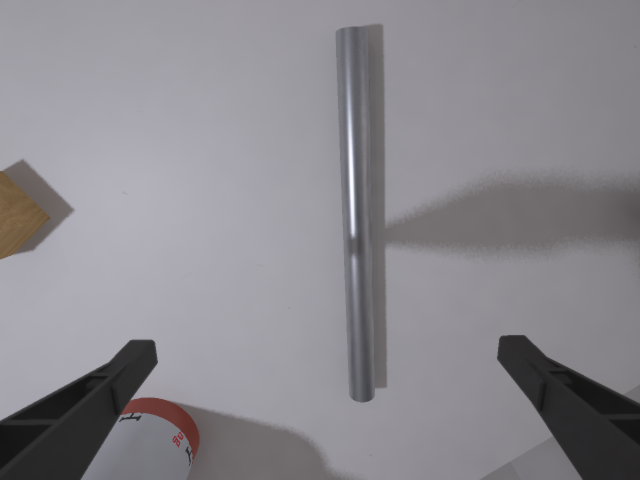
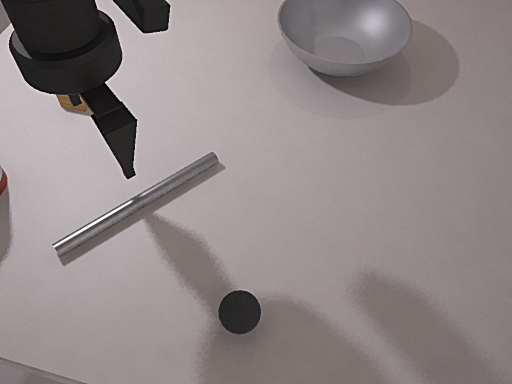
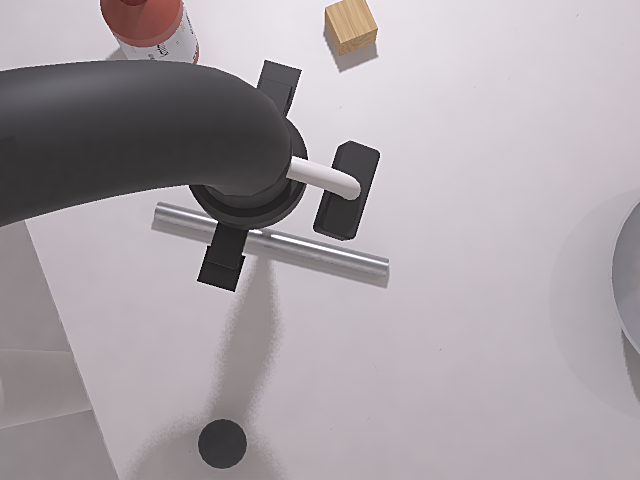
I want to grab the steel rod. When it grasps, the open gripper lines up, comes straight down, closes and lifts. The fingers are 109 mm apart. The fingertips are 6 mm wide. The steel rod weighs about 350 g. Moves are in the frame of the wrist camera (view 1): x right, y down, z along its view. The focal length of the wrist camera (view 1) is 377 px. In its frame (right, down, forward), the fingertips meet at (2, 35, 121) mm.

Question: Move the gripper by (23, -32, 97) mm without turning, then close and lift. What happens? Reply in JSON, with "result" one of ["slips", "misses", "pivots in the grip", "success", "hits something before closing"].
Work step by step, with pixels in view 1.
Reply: Open fingertips: (268, 247) and (457, 244)
Their height above the table: 7 mm
Way in: clear.
The fingers overlap it by 10 mm from their tips.
Width at the pads: 16 mm
Once gripped, the pads press on it head-on.
Weight: about 350 g
Center of mass: (357, 234), 7 mm horizontally from the middle of where it's gripped
The pads can hold that.
Answer: {"result": "success"}

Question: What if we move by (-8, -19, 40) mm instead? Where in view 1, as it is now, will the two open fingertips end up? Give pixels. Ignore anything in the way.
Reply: (178, 278) and (433, 275)

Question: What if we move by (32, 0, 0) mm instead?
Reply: (257, 351) and (599, 347)

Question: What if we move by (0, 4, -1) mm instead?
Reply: (155, 365) and (499, 361)
